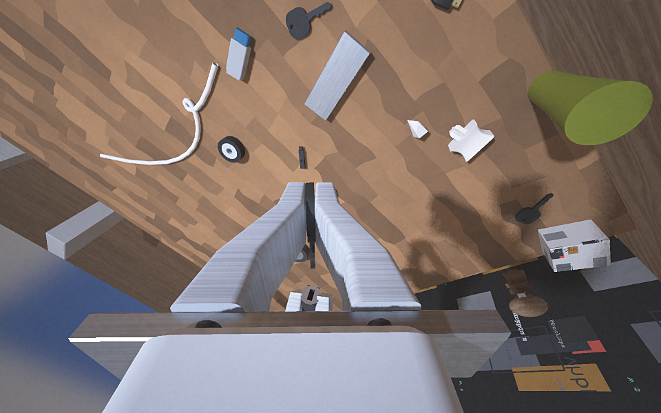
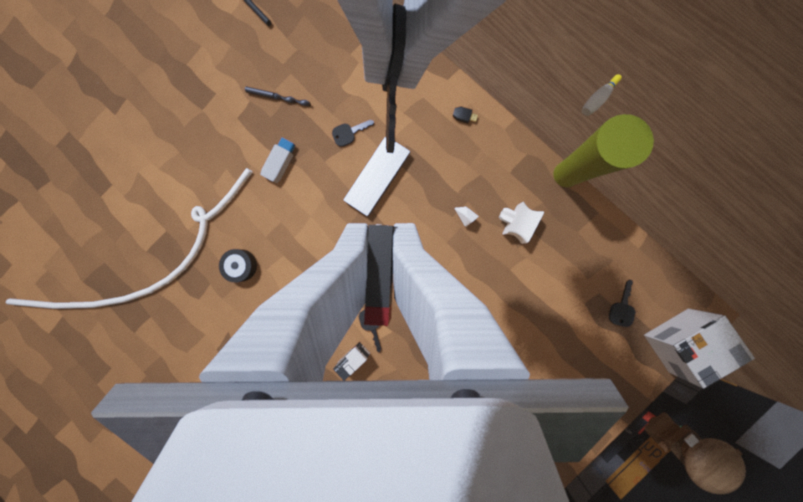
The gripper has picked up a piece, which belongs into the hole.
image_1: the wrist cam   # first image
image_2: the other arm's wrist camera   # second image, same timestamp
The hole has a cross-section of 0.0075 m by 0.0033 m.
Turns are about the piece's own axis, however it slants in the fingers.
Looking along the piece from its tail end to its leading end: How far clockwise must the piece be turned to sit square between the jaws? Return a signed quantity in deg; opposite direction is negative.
+4
